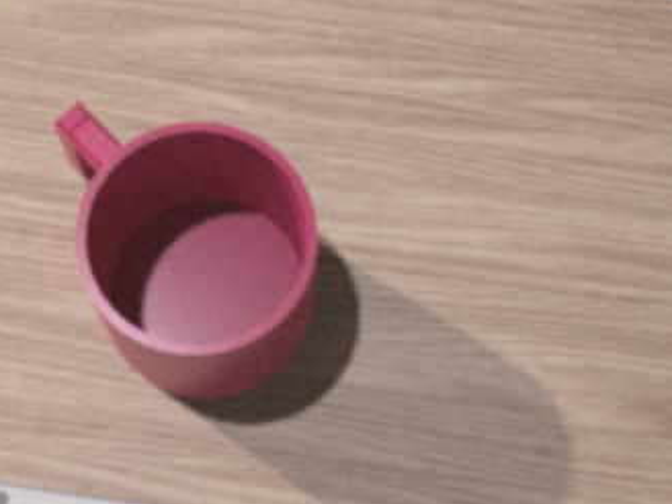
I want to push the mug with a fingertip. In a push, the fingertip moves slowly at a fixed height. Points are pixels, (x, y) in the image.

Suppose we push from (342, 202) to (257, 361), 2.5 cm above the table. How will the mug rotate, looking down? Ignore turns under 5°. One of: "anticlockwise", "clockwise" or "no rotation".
clockwise
